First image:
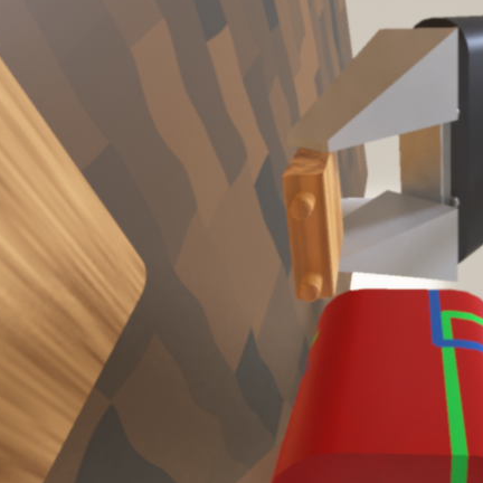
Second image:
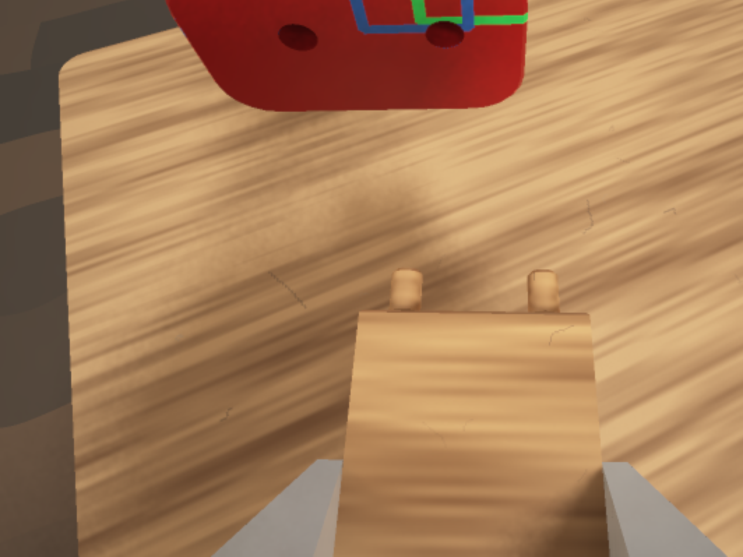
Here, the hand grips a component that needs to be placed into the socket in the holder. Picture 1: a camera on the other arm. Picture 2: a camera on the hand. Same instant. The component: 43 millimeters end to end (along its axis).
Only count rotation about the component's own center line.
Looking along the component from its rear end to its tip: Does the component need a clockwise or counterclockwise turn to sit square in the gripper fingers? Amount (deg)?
0°

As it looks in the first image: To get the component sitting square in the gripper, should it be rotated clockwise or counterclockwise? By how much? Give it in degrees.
0°
